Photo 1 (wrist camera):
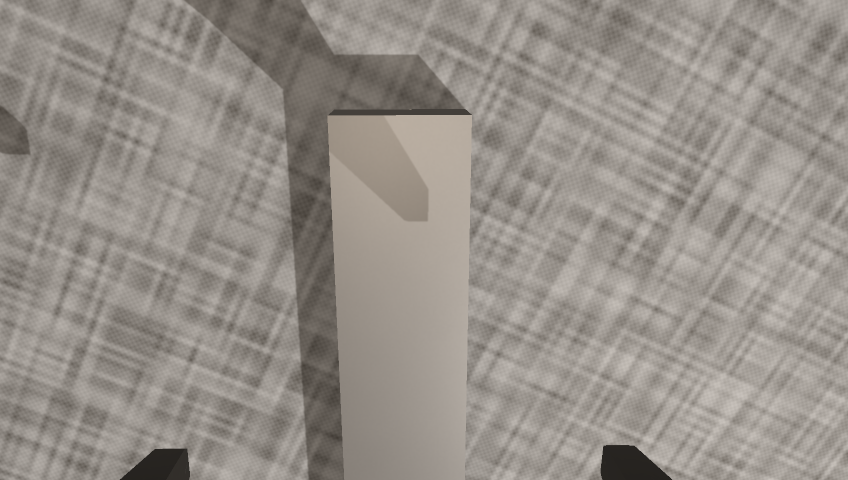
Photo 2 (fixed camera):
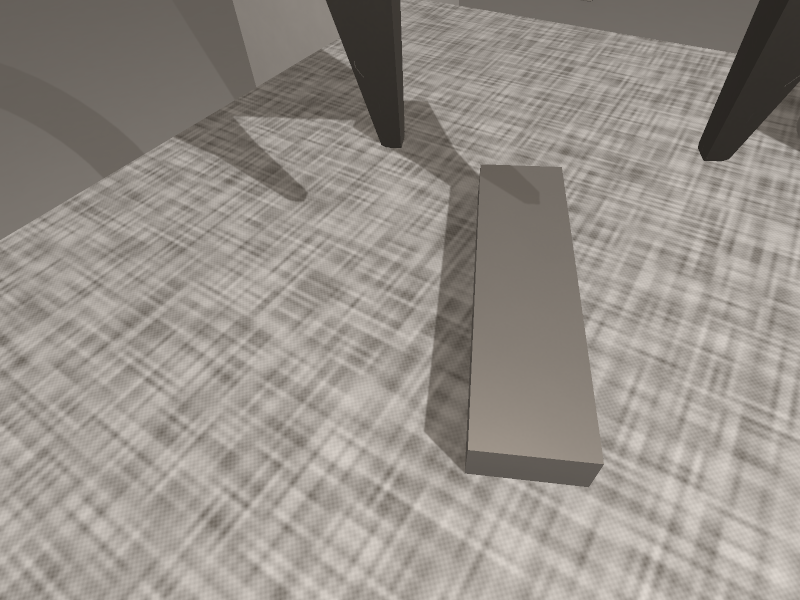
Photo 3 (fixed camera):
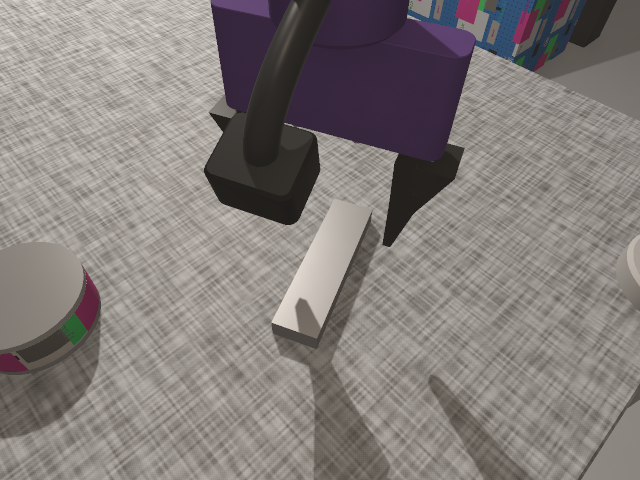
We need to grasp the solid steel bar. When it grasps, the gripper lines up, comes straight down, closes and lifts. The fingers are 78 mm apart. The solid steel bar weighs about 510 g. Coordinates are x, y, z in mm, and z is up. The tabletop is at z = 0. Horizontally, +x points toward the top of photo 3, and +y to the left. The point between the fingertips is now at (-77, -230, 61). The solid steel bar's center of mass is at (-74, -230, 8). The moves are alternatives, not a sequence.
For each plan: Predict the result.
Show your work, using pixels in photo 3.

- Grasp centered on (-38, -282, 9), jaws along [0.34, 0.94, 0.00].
Open fingertips: (344, 218) and (437, 243)
Their height above the table: 9 mm
Way in: a finger hits the solid steel bar at (343, 215).
Answer: A finger hits the solid steel bar on the way in.

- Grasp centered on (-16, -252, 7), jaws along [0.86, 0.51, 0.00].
Open fingertips: (327, 184) and (377, 243)
Their height above the table: 7 mm
Way in: clear.
The fingers overlap it by 8 mm from their tips.
They meet a corner or a slope.
That's too steep for friction to hold.
Answer: It slips out as the fingers close.

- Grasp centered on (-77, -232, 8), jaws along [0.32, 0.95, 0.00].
Open fingertips: (281, 256) and (379, 284)
Their height above the table: 8 mm
Way in: clear.
The fingers overlap it by 8 mm from their tips.
Width at the pads: 33 mm
Once gripped, the pads press on it head-on.
Weight: about 510 g
Center of mass: (326, 266), 2 mm horizontally from the middle of where it's gripped
The pads can hold that.
Answer: It's held firmly, and lifts cleanly.
